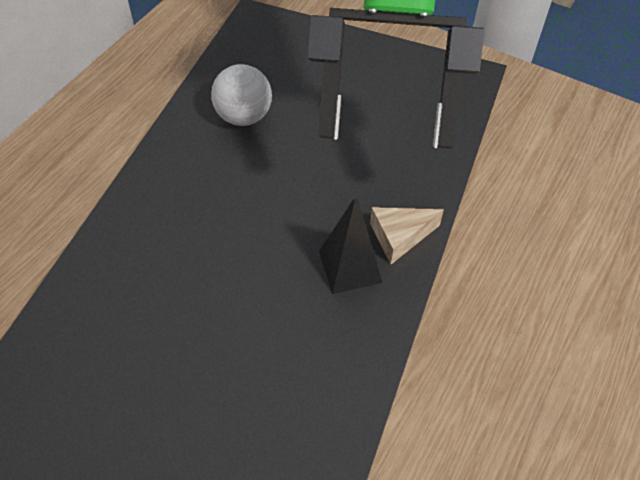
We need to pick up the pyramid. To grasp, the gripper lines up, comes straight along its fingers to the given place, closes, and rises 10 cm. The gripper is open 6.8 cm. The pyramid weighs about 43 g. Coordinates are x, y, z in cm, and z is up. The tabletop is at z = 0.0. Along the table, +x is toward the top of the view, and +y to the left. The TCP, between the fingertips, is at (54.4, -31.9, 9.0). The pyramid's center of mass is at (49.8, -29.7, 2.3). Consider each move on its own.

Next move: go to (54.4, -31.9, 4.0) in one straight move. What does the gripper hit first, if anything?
Nothing

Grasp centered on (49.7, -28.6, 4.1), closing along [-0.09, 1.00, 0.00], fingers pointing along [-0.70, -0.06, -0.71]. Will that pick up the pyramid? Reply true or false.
true

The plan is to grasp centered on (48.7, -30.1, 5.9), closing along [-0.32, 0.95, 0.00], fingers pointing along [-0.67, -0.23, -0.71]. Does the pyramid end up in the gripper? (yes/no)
yes
